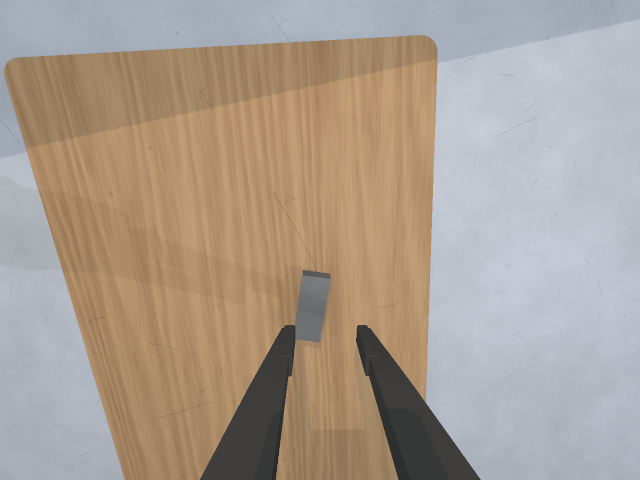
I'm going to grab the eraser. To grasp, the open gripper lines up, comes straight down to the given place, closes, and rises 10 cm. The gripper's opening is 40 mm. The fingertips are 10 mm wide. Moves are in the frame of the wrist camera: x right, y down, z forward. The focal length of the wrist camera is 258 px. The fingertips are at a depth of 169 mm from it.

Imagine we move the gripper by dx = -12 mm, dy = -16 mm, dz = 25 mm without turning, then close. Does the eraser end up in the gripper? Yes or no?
Yes

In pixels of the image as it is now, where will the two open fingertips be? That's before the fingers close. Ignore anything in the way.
(282, 300) and (335, 301)

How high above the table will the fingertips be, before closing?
4 mm

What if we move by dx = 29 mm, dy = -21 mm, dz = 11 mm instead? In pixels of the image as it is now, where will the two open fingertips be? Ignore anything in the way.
(338, 298) and (395, 298)

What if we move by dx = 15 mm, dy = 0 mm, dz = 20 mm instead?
(319, 323) and (373, 323)

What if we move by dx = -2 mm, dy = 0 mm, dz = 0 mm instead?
(292, 333) and (353, 333)

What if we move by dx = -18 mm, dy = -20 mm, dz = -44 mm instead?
(249, 325) and (331, 325)

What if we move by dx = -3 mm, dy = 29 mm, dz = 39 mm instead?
(296, 351) and (345, 351)
